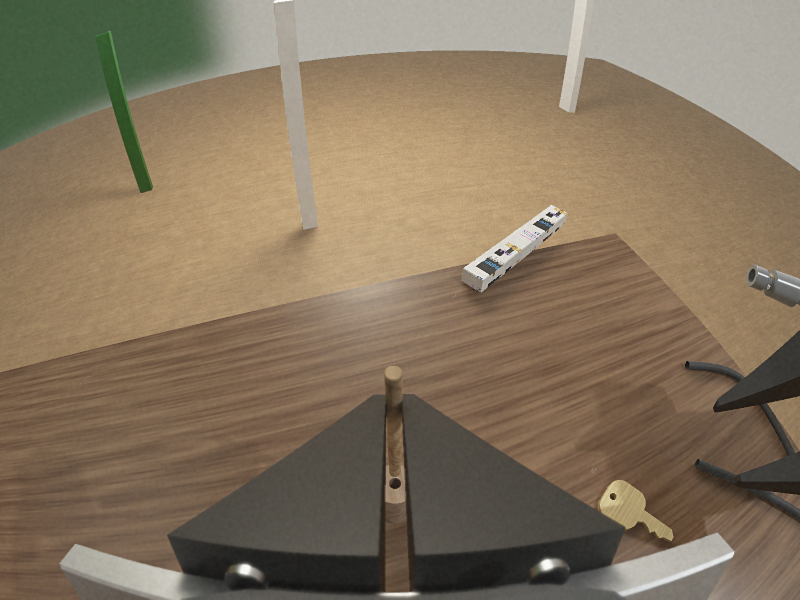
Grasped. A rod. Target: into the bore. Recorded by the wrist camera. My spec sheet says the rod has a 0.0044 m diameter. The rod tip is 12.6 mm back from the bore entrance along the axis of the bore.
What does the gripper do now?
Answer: It's lined up and straight, so push it straight in.
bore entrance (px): [395, 483]
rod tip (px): [395, 471]
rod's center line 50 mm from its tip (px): [393, 403]
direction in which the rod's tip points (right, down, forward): [0.00, 0.71, 0.70]
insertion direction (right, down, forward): [0.00, 0.71, 0.70]
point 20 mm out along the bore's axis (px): [394, 464]
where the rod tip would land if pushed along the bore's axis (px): [395, 483]
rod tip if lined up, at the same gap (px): [394, 472]
